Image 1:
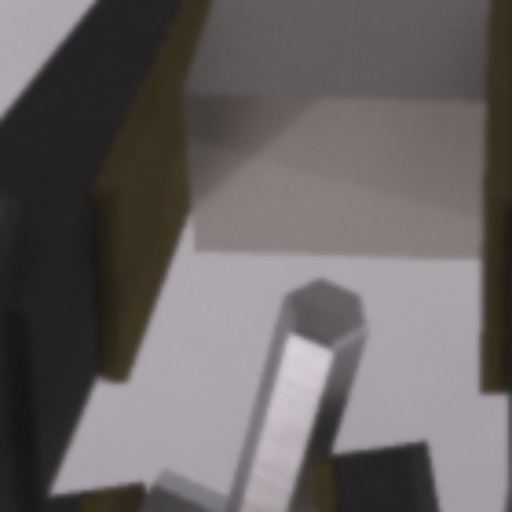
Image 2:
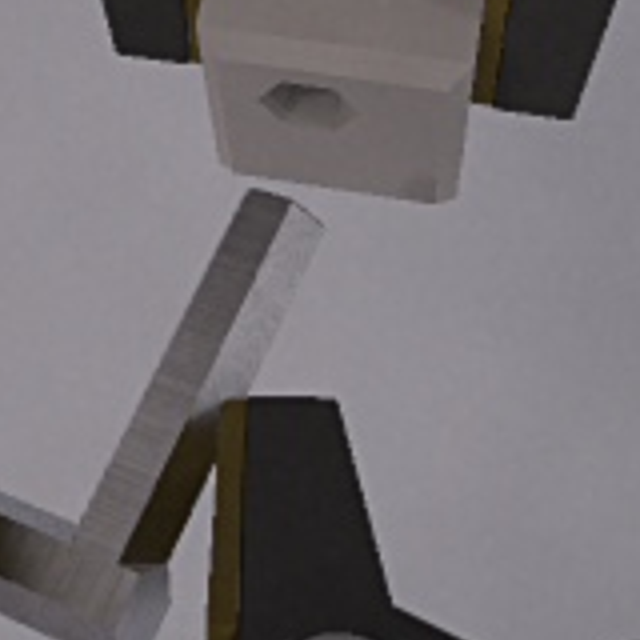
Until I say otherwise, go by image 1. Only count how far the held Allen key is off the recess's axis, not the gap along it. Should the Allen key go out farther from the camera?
Yes
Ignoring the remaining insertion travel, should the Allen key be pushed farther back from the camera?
Yes.
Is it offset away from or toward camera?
Toward
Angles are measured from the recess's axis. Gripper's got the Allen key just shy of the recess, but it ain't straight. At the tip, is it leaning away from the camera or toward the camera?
Toward
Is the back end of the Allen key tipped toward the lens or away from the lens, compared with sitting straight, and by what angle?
Away from the lens, 2°
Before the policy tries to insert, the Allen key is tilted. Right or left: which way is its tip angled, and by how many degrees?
Right, 14 degrees
